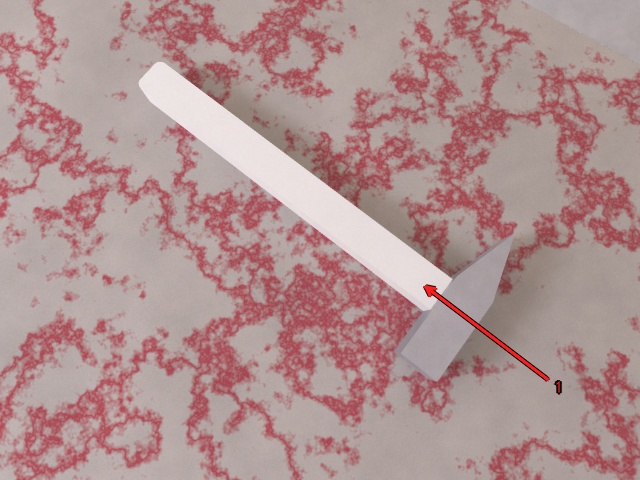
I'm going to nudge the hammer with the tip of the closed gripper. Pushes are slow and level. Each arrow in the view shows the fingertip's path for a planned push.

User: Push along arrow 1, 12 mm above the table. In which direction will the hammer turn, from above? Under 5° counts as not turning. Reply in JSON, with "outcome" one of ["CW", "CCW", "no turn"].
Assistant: {"outcome": "no turn"}
